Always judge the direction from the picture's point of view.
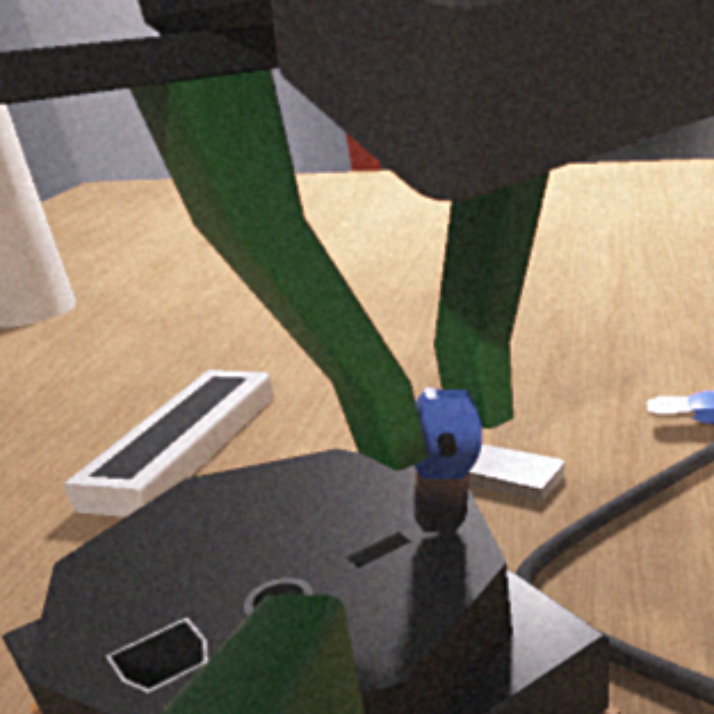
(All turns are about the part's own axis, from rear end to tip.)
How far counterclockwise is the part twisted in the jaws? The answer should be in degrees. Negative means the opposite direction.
-32

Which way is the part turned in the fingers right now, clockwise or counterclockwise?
clockwise
